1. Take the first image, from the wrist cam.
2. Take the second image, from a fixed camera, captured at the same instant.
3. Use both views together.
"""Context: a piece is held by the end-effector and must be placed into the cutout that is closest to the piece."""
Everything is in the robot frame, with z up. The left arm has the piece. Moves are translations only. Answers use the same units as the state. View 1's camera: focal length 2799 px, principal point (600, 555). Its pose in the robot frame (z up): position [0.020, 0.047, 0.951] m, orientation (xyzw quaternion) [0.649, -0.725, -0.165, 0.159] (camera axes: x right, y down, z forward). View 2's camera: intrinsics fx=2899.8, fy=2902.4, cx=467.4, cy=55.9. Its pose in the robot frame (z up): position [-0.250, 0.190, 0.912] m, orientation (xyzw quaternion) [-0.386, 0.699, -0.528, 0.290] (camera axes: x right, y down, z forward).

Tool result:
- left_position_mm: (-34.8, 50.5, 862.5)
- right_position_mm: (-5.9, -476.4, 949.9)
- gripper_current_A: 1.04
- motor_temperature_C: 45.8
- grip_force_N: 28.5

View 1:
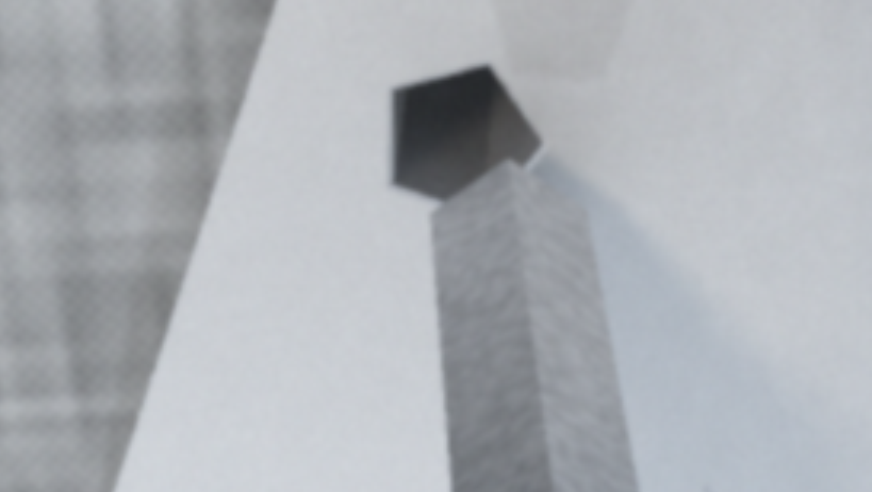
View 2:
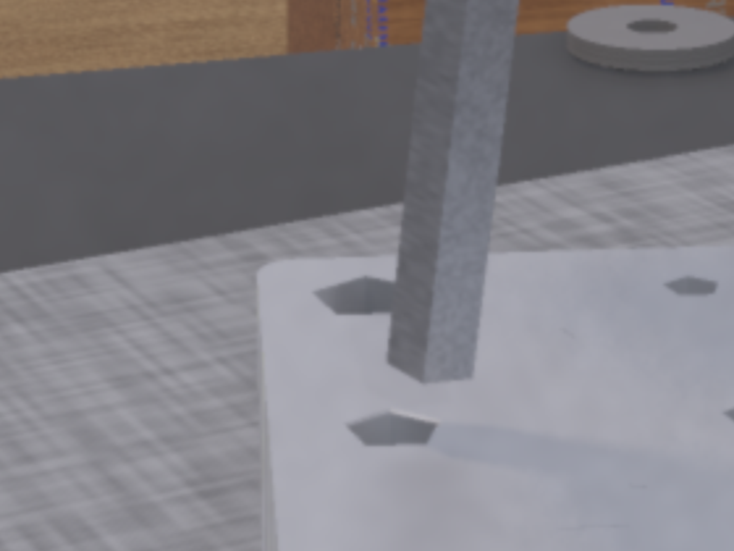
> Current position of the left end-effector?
(-34.8, 50.5, 862.5)
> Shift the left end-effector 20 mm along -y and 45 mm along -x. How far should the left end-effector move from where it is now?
(-45.0, -20.0, 0.0)
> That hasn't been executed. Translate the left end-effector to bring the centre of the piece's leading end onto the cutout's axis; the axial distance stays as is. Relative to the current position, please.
(3.2, 2.4, 0.0)
